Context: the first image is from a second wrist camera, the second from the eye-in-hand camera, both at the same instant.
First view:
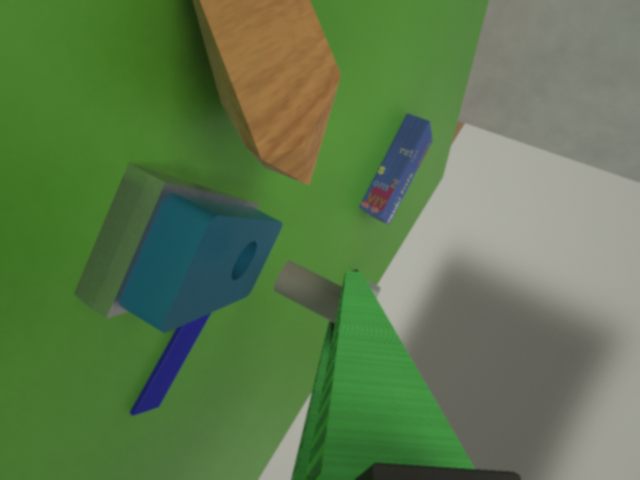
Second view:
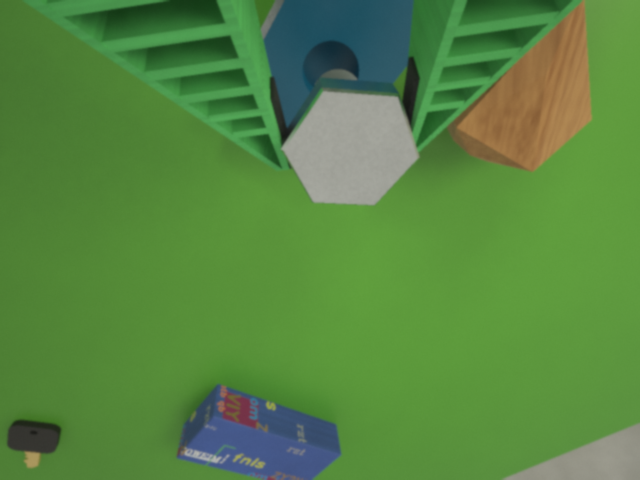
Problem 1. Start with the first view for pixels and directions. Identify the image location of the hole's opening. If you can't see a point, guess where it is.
(244, 260)
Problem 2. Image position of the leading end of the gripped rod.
(282, 275)
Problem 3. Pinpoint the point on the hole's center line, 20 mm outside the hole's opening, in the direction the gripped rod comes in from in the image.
(286, 283)
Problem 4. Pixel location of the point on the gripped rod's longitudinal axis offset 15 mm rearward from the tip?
(315, 292)
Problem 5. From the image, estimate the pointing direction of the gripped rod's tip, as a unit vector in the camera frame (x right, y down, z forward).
[-0.88, -0.43, 0.20]
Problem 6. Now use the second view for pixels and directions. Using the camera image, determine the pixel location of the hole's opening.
(330, 72)
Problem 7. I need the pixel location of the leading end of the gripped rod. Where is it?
(336, 95)
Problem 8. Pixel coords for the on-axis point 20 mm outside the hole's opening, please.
(332, 93)
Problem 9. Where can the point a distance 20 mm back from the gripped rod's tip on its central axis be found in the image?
(343, 122)
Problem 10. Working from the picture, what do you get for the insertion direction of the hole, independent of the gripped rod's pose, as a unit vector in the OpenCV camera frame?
[-0.01, -0.64, 0.76]
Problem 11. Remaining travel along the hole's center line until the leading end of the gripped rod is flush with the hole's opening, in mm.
17.0 mm
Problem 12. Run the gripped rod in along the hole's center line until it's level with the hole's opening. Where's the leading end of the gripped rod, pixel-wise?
(334, 77)
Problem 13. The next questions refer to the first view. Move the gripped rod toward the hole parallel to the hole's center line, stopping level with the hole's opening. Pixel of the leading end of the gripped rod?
(247, 256)
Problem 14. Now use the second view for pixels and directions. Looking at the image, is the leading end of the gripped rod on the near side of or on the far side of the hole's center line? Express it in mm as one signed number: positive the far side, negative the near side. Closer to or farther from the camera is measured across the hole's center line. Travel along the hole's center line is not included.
1.7
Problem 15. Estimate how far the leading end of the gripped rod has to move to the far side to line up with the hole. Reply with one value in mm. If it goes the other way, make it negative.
-1.7
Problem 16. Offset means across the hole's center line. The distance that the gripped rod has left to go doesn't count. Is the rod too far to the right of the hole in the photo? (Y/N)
Y
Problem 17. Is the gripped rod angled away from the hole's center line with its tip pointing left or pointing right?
left
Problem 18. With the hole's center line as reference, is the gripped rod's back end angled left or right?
right
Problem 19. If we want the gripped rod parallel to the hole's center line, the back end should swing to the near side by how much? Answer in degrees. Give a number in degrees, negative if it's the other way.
0
